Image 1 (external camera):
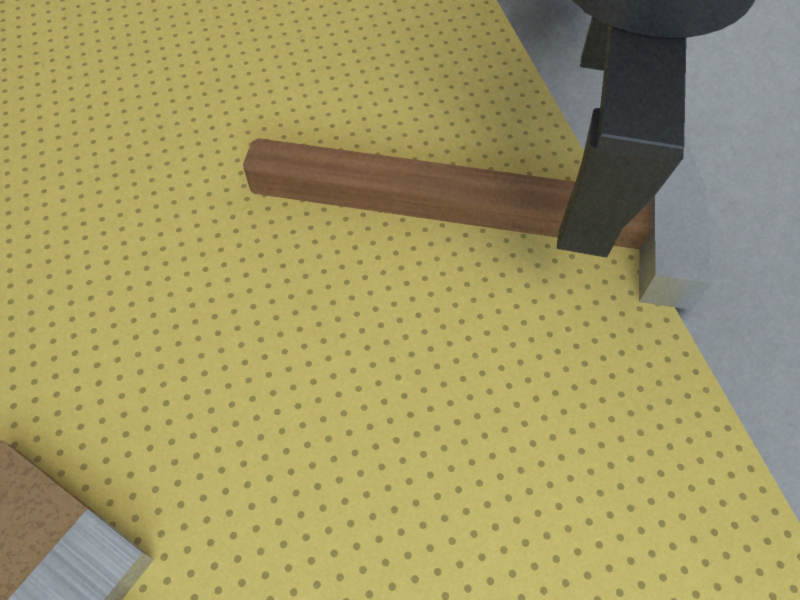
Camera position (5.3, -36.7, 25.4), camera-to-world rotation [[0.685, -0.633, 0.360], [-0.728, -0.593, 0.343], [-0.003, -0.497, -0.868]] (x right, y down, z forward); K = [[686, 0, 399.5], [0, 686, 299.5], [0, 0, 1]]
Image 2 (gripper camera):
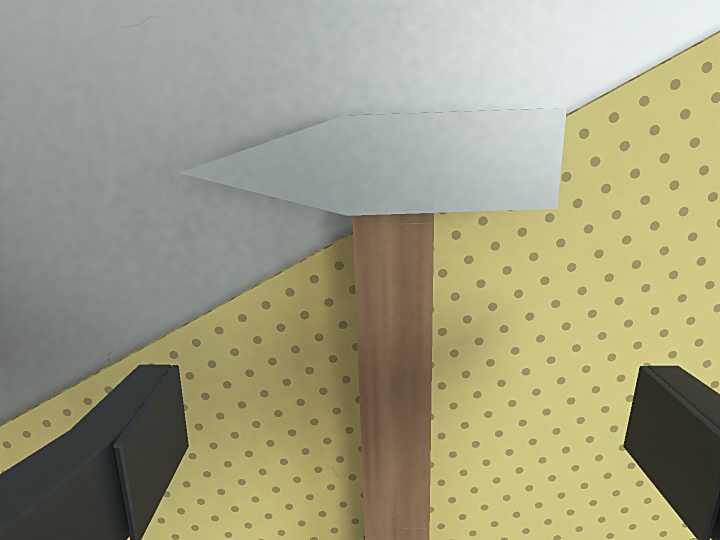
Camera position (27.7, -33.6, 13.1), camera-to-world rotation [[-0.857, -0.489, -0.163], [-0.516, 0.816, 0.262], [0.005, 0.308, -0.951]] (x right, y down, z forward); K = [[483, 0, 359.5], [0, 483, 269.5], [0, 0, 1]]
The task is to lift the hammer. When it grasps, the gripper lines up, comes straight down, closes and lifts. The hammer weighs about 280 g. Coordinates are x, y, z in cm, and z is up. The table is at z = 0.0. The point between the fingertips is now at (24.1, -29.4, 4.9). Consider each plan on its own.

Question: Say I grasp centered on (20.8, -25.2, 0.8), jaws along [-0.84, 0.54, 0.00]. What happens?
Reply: A finger hits the hammer on the way in.

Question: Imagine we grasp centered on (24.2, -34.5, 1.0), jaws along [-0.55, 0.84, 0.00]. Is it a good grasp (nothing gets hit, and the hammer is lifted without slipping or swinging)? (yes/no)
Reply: yes

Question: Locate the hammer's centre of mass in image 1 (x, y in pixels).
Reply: (643, 221)
